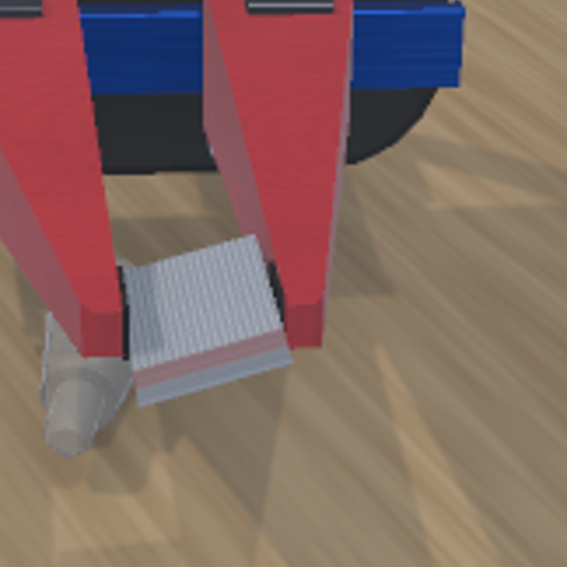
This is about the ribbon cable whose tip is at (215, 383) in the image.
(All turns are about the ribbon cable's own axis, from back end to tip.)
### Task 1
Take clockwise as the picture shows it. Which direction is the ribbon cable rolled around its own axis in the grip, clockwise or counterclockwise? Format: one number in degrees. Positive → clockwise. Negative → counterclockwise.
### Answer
-15

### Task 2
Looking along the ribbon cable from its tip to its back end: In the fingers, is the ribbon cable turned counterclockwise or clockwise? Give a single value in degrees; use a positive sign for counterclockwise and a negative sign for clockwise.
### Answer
15
